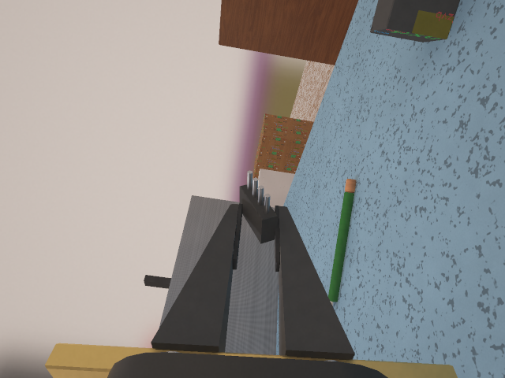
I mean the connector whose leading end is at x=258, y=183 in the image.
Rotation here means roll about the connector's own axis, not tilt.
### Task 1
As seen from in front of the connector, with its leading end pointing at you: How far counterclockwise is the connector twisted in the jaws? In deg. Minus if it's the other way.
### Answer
26
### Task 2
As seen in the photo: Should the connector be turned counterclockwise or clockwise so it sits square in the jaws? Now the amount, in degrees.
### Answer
26° clockwise
